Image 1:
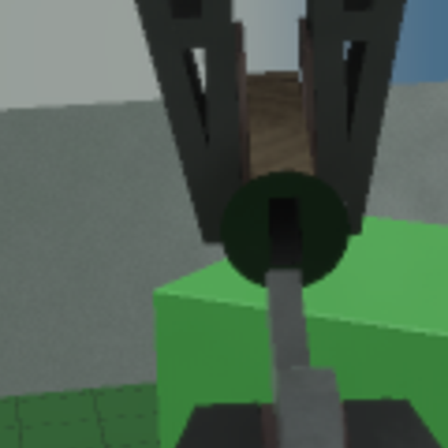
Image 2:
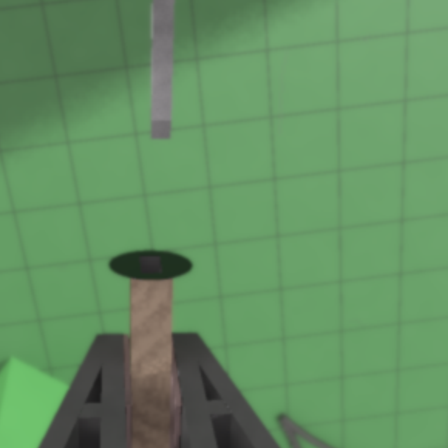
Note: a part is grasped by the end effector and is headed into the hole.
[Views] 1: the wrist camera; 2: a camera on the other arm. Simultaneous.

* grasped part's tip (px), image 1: [282, 290]
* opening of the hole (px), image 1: [285, 230]
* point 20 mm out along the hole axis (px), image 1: [294, 322]
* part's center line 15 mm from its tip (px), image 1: [290, 372]
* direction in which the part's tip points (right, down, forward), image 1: [-0.09, -0.30, 0.95]
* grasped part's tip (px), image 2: [160, 137]
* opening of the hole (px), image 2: [150, 264]
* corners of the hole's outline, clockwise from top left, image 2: [139, 256], [159, 256], [162, 273], [141, 273]
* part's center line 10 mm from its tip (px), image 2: [161, 63]
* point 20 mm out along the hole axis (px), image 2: [152, 132]
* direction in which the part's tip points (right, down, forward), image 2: [-0.03, 0.95, 0.30]
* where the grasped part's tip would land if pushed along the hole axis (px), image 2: [158, 272]
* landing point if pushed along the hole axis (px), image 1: [274, 202]

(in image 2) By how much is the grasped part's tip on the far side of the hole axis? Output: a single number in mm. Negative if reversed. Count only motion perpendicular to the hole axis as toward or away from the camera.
-3

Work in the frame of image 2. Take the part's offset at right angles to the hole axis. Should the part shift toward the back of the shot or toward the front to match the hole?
Toward the back

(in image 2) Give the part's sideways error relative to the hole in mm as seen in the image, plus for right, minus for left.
+1 mm

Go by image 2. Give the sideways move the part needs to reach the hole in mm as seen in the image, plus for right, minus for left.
-1 mm

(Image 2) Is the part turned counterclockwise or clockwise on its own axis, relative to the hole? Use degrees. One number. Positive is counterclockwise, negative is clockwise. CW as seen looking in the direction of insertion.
-2.1

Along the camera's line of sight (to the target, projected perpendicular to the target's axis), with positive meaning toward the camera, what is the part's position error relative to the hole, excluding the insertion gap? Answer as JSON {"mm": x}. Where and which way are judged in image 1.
{"mm": 3}
